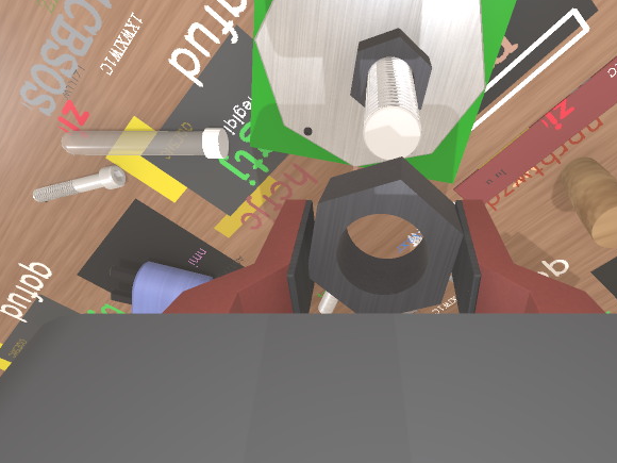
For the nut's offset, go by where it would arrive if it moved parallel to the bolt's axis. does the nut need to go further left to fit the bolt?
no
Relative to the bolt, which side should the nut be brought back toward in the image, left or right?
Right
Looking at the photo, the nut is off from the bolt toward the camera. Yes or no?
No
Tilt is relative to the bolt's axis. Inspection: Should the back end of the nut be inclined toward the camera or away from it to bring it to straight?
The back end should be inclined 10° away from the camera.
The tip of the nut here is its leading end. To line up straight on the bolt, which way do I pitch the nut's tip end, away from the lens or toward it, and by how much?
Toward the lens, 10°
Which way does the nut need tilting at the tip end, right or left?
Left
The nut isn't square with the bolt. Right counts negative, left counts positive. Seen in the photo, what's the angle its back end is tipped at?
3°
